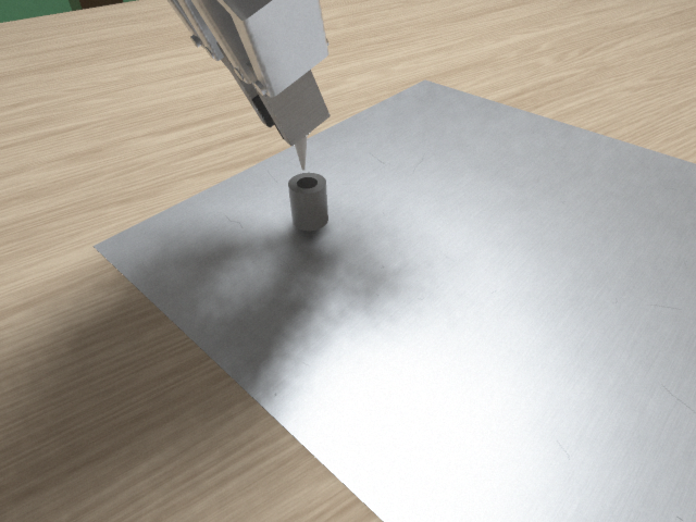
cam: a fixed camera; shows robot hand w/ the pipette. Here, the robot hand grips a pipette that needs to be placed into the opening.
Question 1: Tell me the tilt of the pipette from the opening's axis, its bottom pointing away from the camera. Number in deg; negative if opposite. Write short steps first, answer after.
Bottom at (303, 169)
10 mm back along its center line: (301, 149)
If it were straight, that would be at (301, 149)
The difference has a component of 0.1 px away from the camera
At about 1.16 px/mm, that's 0.1 / 1.16 = 0.1 mm
Its upper end leans asin(0.1 / 10) = 1° that way, so its bottom points towards the camera
Final answer: -1

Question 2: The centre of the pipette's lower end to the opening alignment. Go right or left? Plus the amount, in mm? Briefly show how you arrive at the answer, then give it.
Bottom at (303, 169), opening at (307, 182)
Gap along the axis ≈ 7.4 mm
Pushed straight in, it lands at (304, 183)
Its miss has a component of 2.5 px left
Scale that way ≈ 2.21 px/mm
Offset = 2.5 / 2.21 = 1.1 mm
Final answer: Right, 1.1 mm
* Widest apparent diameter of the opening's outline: 21 px
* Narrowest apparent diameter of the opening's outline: 12 px
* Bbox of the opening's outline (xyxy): [296, 177, 317, 188]
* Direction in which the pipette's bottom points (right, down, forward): [0.04, 0.74, 0.67]
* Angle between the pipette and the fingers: 21°
